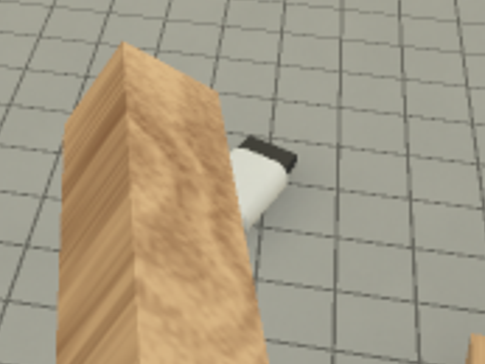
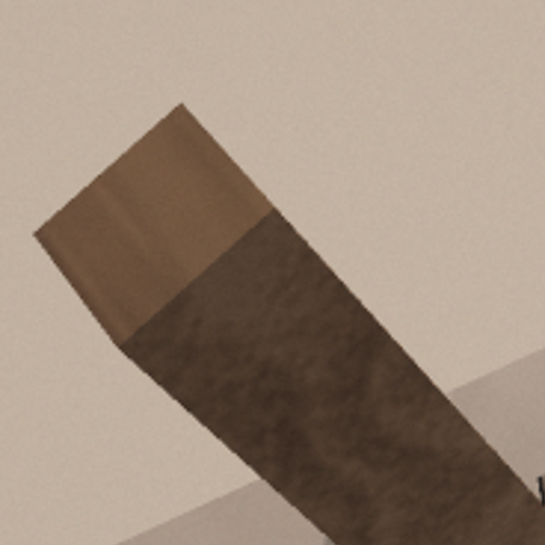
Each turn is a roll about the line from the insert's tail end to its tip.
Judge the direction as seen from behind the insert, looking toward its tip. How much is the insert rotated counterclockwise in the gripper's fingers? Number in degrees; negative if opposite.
-31
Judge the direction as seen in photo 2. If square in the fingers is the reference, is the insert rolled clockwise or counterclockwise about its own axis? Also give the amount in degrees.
counterclockwise, 31°
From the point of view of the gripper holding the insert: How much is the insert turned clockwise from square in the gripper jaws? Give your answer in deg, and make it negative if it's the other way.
+31
